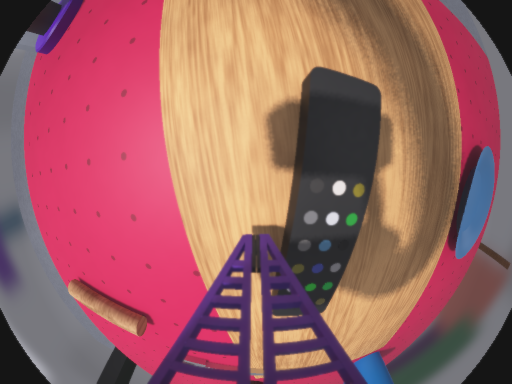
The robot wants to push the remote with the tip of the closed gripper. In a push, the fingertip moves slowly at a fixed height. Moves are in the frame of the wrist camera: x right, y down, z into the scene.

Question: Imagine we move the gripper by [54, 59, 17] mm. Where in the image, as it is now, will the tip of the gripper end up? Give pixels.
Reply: [327, 301]

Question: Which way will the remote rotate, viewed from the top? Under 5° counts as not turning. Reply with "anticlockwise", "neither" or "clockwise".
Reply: anticlockwise

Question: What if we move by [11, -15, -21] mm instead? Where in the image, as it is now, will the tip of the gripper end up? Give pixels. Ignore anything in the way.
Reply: [283, 213]
